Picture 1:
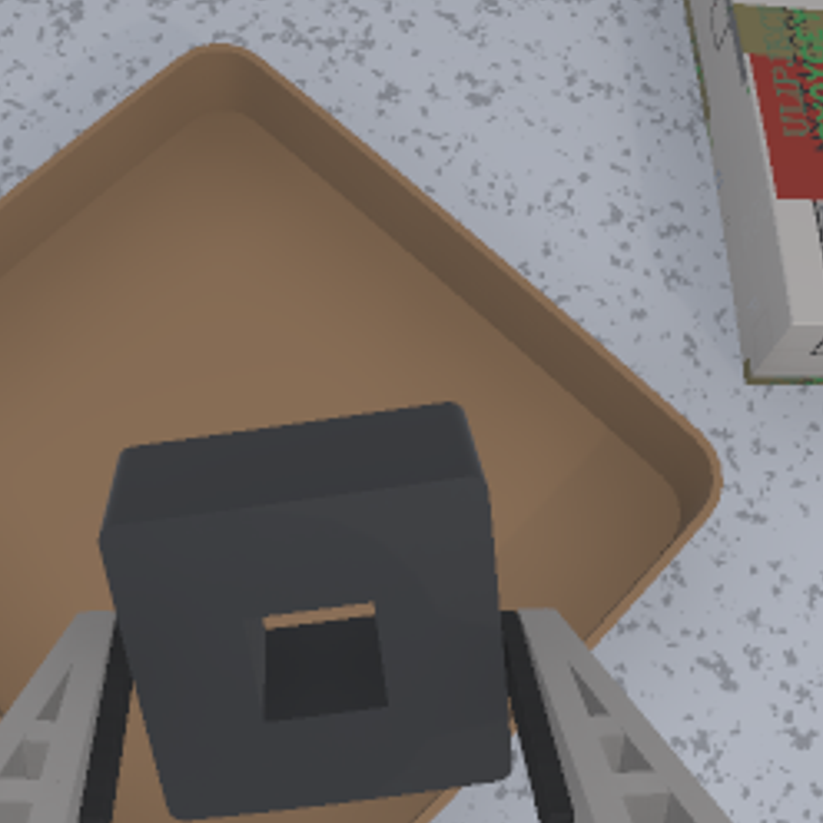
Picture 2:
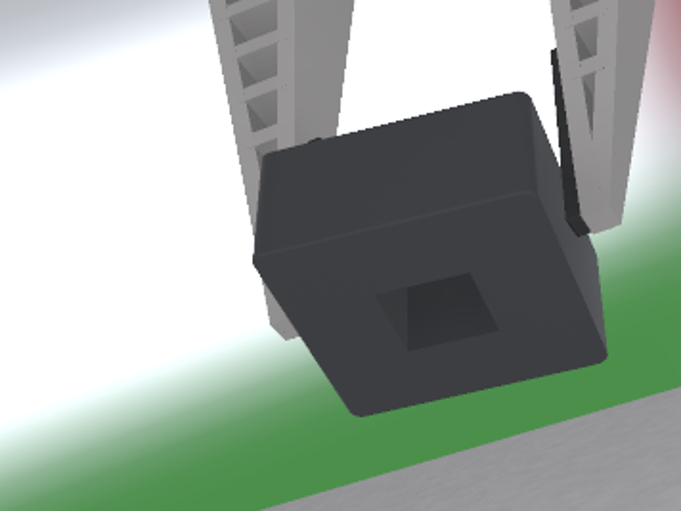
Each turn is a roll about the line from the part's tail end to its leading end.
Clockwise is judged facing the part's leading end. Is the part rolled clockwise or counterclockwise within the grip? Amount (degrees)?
9 deg clockwise
